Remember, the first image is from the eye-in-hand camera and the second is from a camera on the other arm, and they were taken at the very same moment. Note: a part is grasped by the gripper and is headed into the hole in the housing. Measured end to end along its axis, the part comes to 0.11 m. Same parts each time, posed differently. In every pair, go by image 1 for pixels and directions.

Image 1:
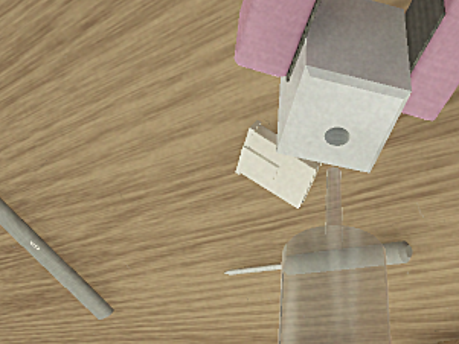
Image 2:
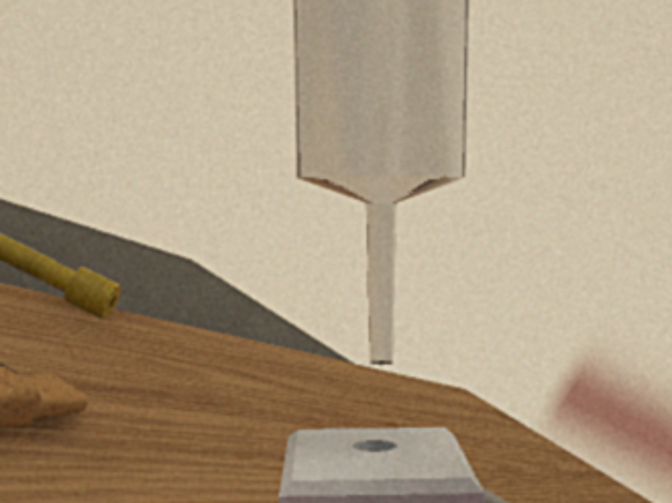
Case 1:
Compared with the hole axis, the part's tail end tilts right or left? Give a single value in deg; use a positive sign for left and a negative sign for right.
-0.1

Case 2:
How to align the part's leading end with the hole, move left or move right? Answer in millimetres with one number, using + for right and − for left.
0.9

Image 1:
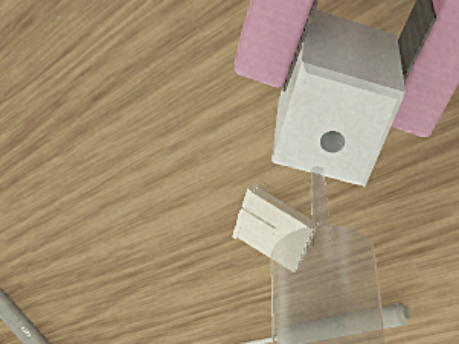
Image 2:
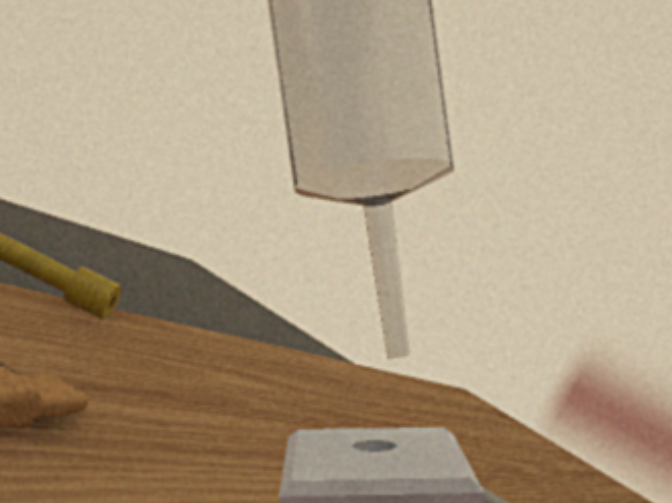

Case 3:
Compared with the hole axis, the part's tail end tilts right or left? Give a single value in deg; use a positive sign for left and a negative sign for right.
-4.0

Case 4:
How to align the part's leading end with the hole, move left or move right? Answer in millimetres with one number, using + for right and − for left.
3.4
